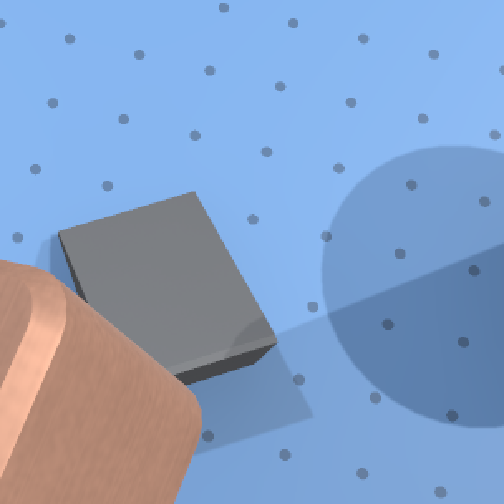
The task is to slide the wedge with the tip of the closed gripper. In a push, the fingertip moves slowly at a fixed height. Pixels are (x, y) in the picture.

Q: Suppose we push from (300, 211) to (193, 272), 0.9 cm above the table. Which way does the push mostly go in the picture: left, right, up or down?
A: left

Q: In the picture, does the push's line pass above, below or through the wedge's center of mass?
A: Above it

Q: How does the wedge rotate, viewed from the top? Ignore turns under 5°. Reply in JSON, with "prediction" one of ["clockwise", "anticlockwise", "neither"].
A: {"prediction": "anticlockwise"}
